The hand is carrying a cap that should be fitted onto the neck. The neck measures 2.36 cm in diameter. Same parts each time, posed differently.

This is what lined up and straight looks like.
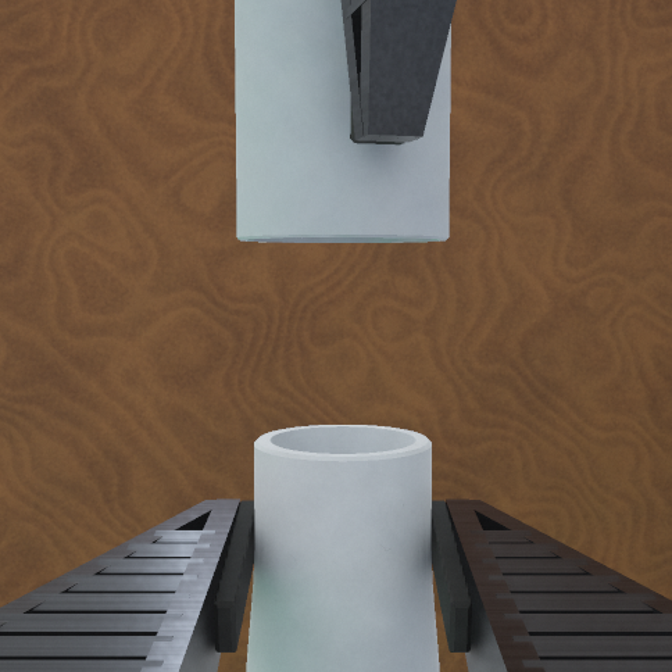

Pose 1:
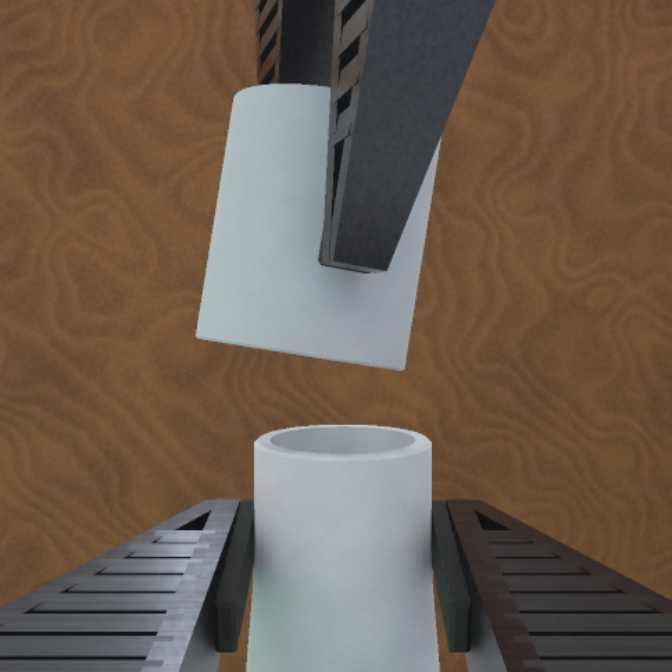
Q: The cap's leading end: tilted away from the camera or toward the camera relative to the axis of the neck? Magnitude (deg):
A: toward, 5°
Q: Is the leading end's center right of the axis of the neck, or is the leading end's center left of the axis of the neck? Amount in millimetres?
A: left, 5.6 mm
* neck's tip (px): x=342, y=439
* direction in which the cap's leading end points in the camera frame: [-0.16, 0.99, -0.01]

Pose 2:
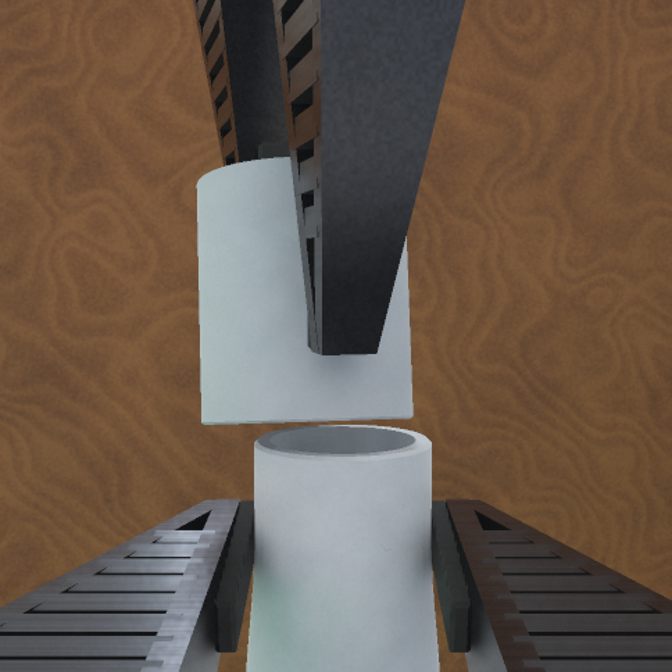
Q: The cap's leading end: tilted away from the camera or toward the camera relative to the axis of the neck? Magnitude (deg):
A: toward, 9°
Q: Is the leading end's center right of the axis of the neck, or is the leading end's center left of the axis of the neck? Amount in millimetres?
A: left, 4.6 mm
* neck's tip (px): x=342, y=439
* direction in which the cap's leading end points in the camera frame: [0.03, 1.00, -0.07]

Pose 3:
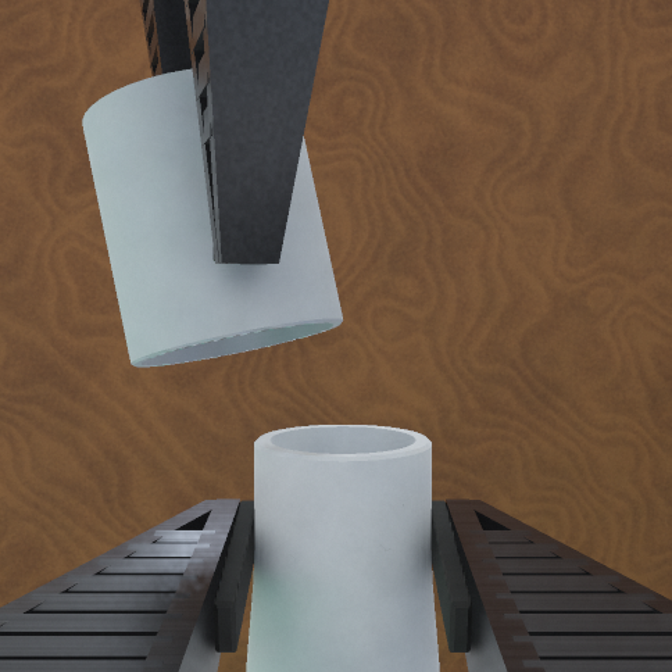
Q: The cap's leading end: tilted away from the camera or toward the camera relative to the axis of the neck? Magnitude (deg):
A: toward, 9°
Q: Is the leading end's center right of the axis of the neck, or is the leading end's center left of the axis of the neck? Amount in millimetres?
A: left, 13.4 mm
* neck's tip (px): x=342, y=439
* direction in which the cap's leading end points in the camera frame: [0.21, 0.98, -0.05]

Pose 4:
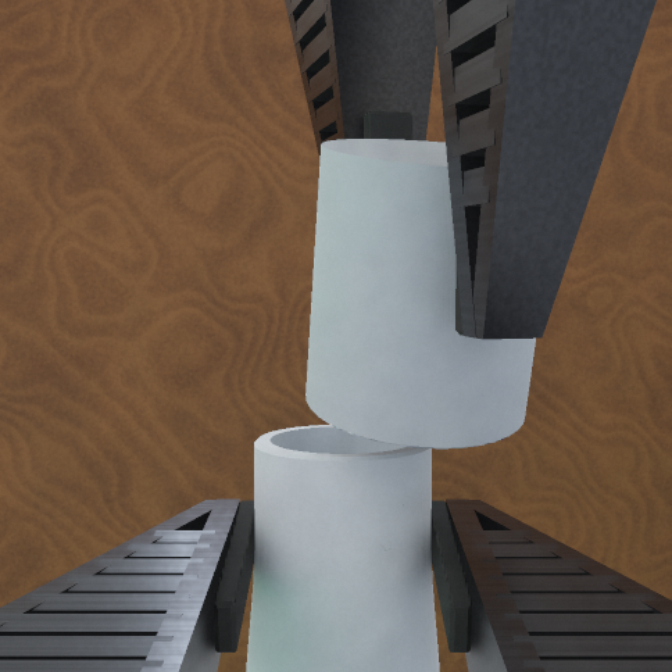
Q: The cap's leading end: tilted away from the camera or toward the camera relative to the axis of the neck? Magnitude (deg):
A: away, 13°
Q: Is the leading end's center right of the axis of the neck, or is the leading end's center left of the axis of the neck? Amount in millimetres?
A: right, 9.2 mm
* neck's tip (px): x=342, y=439
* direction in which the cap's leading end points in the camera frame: [-0.07, 0.95, 0.31]
